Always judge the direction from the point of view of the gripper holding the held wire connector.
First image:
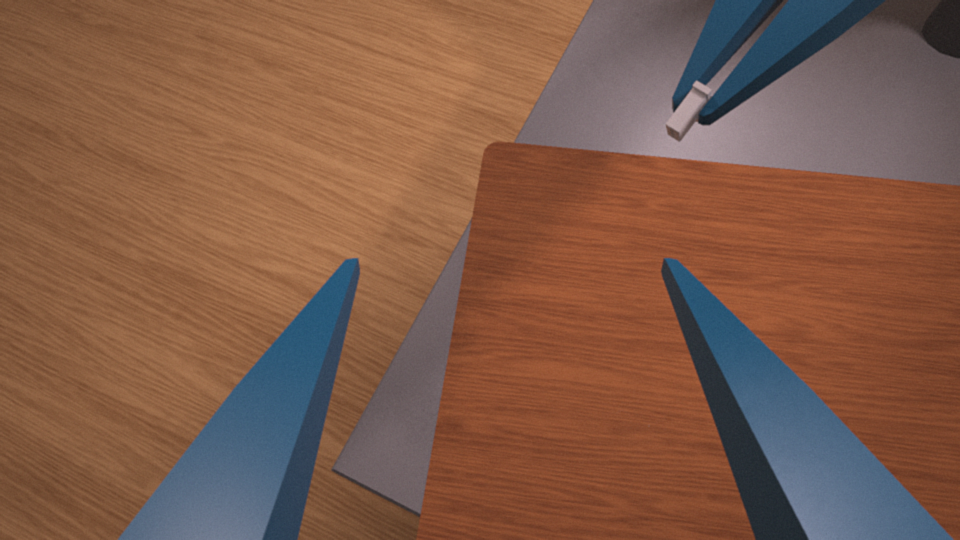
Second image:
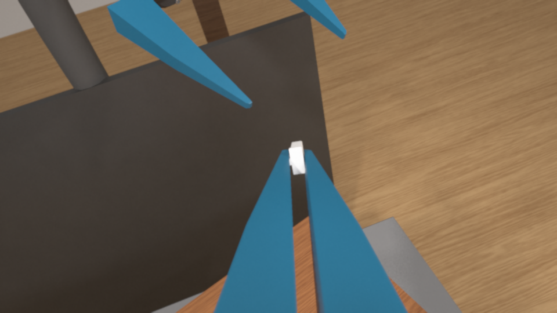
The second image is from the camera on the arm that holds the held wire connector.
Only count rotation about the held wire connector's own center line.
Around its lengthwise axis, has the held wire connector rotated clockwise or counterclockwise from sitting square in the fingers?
counterclockwise

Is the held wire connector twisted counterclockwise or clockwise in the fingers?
counterclockwise
